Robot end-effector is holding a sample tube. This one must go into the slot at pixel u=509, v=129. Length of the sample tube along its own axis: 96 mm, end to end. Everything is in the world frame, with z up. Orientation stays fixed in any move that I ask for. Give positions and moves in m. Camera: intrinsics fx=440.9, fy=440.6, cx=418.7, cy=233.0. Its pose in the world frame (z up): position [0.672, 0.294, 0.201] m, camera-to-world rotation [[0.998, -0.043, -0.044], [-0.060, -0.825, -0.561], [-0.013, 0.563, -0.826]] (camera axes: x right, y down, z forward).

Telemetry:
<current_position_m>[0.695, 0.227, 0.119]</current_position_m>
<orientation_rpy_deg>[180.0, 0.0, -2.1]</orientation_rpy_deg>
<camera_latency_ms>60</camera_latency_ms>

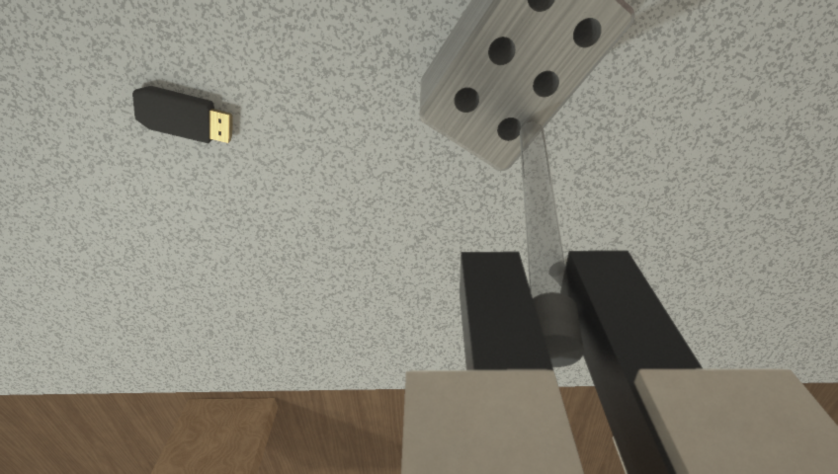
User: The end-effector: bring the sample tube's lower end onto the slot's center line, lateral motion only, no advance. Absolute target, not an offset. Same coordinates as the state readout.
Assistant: [0.688, 0.227, 0.119]
